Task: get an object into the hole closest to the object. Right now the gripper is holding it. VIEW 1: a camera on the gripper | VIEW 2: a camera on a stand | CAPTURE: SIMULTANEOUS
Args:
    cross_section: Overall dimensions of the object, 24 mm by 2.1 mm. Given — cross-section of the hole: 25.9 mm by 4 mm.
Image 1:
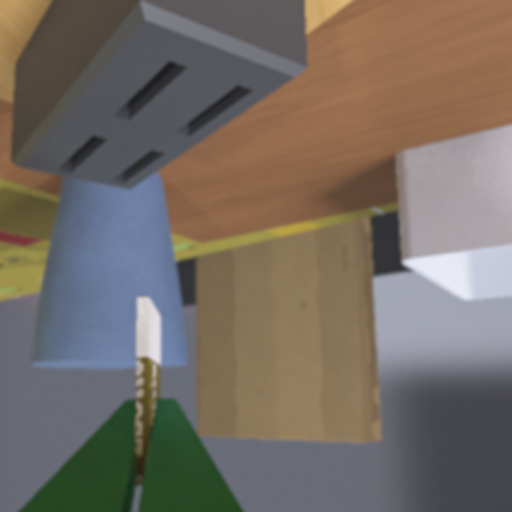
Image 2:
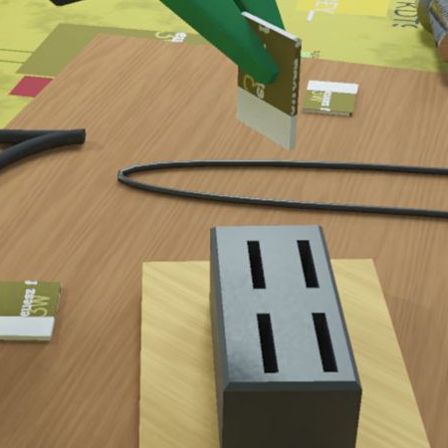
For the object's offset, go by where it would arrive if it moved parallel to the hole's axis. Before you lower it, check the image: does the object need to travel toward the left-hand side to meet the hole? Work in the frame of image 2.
Yes

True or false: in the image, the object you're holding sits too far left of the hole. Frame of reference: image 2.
False

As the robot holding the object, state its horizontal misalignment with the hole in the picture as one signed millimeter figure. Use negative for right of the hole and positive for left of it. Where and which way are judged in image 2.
-0.9 mm

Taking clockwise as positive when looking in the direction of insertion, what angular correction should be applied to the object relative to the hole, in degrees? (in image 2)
33°

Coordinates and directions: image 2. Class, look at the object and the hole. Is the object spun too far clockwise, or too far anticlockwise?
anticlockwise

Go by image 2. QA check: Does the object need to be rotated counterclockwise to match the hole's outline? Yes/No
No
